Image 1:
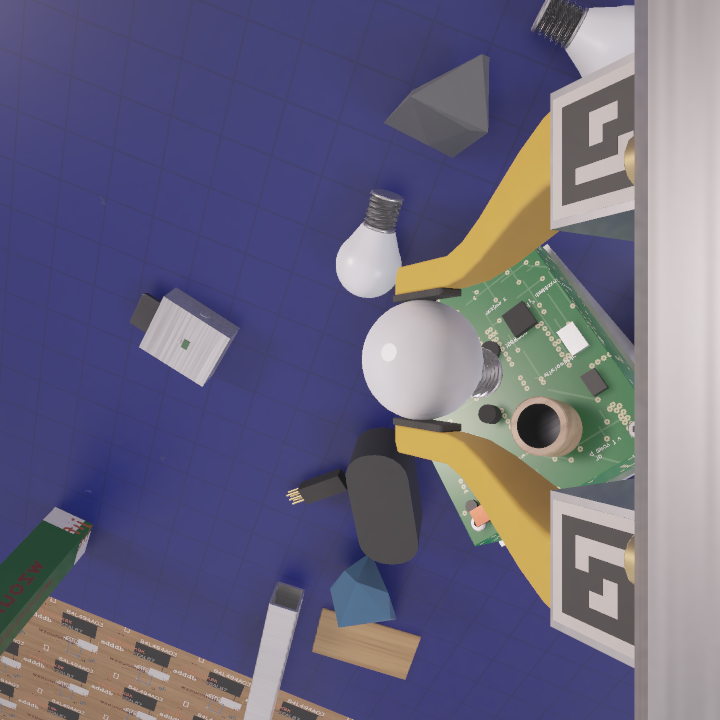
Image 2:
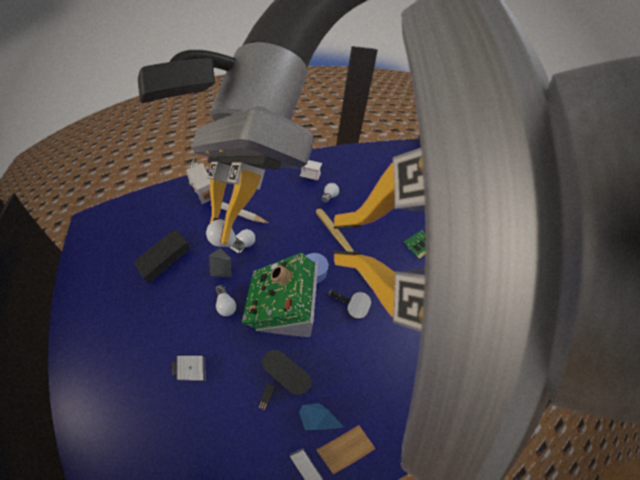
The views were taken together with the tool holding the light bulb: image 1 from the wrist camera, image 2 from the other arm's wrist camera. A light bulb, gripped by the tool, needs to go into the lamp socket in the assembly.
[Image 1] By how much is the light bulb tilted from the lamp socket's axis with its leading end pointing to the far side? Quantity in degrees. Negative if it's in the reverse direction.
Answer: 0
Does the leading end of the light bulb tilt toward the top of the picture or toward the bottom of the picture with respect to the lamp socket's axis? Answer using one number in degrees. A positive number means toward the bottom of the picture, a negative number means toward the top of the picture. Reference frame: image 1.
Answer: -1
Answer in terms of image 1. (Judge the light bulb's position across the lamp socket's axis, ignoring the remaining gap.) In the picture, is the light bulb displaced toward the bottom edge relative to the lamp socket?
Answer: No
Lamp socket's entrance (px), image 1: x=538, y=425
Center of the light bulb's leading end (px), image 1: x=480, y=373
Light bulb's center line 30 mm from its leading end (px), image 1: x=412, y=357
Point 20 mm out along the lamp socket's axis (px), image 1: x=510, y=421
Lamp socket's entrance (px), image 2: x=276, y=272
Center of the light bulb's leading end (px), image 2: x=241, y=247
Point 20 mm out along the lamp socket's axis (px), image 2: x=261, y=263
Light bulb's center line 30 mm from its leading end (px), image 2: x=216, y=230
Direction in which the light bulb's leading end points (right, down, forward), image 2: [0.58, 0.51, 0.63]
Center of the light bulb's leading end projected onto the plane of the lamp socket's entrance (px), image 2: x=272, y=268
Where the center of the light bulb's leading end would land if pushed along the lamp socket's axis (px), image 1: x=545, y=392
